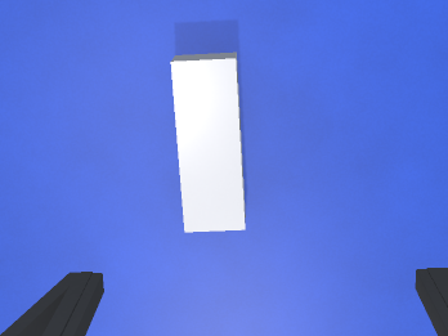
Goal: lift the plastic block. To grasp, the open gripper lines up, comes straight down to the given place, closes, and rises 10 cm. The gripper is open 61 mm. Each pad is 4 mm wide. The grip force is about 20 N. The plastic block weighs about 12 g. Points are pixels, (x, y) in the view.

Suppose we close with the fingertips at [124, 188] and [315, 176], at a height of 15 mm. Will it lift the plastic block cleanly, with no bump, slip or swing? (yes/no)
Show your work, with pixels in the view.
Way in: clear.
Between the pads: nothing. They close 3 mm short of it.
Answer: no
